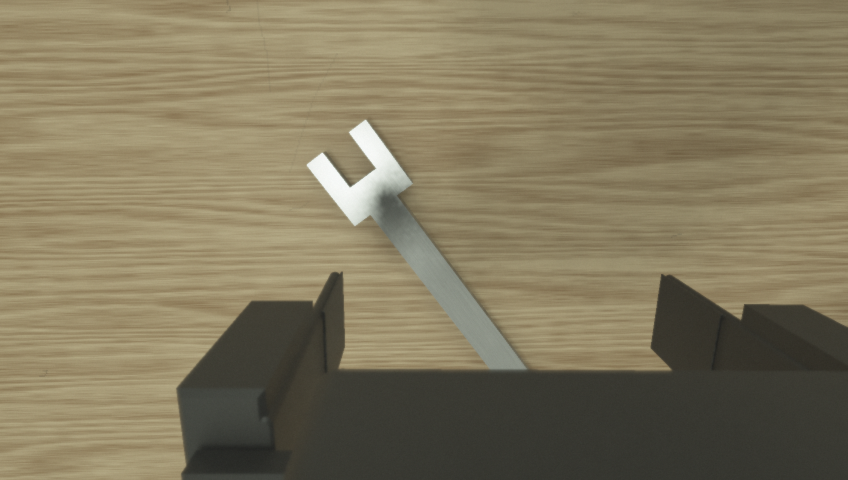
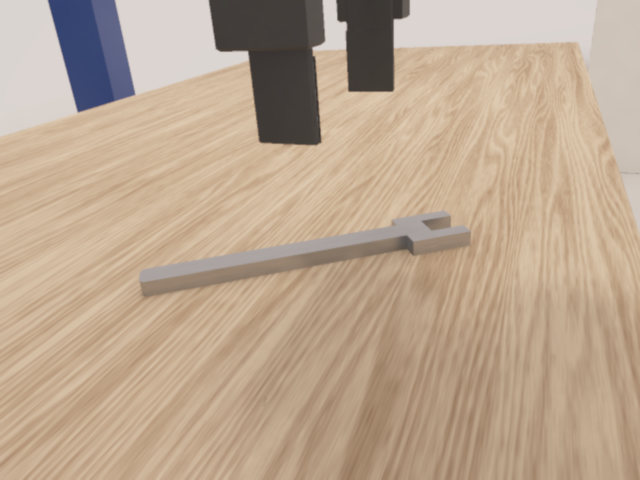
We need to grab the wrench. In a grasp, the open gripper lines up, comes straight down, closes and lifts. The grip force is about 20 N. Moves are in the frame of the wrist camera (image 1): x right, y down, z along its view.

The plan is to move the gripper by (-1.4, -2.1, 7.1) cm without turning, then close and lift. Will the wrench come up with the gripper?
Yes

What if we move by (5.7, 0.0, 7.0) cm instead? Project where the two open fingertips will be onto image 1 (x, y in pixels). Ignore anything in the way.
(500, 286) and (708, 288)

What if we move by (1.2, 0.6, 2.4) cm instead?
(390, 318) and (656, 320)

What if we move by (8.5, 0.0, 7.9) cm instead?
(558, 284) and (759, 286)

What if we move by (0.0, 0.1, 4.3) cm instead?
(363, 295) and (603, 297)

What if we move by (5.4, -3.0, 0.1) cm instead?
(527, 207) and (835, 211)

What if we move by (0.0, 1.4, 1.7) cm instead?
(352, 345) and (630, 346)

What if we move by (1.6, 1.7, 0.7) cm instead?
(399, 360) and (696, 362)
